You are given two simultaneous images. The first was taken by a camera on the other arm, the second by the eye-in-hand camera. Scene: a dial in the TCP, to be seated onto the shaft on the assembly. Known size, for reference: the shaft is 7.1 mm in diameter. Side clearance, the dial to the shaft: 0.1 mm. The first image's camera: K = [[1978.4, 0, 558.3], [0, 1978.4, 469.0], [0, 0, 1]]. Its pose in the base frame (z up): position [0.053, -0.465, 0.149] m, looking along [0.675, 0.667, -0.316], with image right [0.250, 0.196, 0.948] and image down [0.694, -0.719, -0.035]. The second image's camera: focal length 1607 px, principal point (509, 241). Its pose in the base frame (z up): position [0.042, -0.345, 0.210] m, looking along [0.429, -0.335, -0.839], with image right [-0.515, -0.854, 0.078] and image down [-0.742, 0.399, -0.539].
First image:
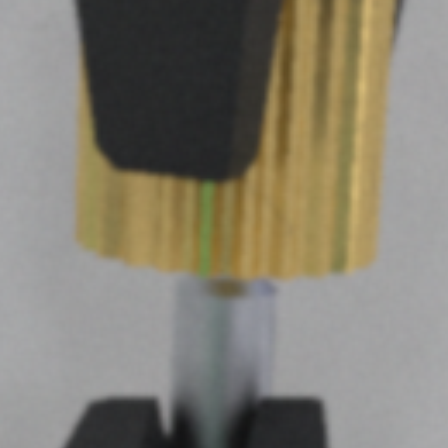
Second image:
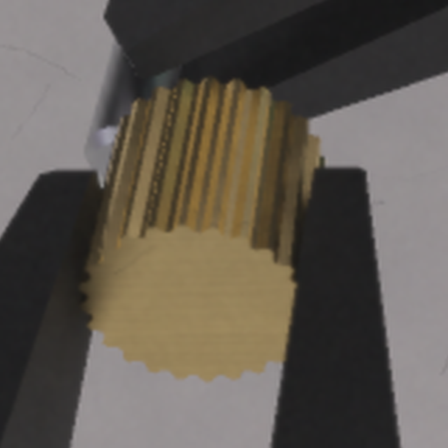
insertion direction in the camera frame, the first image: [-0.10, 0.95, 0.29]
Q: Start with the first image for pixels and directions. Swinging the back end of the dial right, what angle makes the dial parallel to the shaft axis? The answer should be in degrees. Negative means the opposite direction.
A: 0
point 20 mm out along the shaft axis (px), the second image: (81, 319)
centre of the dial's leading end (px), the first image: (227, 246)
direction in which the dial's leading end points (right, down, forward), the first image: [-0.10, 0.95, 0.29]
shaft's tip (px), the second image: (120, 162)
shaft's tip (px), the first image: (227, 272)
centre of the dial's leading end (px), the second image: (220, 158)
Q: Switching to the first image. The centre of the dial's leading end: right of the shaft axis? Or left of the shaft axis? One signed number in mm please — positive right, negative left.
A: 0.0
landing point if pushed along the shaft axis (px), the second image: (225, 129)
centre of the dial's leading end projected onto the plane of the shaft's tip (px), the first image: (224, 307)
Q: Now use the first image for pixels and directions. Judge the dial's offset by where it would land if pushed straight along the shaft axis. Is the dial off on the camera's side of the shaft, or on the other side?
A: the camera's side
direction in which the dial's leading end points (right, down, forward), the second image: [-0.02, -0.70, 0.71]
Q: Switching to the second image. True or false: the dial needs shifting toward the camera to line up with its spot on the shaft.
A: False
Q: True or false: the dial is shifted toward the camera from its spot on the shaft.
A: True
